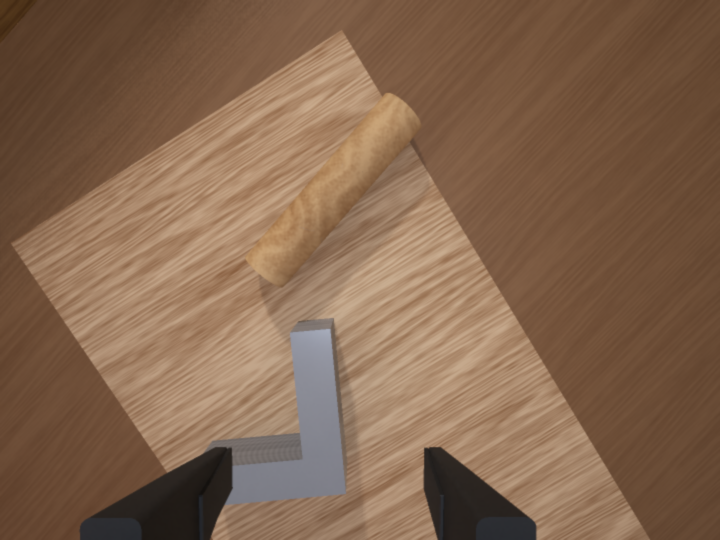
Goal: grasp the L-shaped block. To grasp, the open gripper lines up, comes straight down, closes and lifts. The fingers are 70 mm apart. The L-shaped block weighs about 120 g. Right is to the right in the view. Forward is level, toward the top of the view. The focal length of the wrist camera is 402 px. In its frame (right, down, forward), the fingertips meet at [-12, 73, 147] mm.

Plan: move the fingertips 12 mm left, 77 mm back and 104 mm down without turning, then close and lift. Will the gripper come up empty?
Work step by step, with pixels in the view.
Open fingertips: [266, 494] and [376, 494]
Their height above the table: 18 mm
Way in: a finger hits the L-shaped block at [260, 500].
Answer: Yes

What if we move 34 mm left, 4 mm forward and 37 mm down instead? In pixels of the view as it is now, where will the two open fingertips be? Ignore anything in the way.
[183, 414] and [336, 414]

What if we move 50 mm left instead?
[94, 468] and [286, 468]

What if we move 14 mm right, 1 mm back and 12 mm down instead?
[276, 452] and [453, 452]

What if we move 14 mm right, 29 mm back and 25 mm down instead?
[283, 501] and [444, 500]
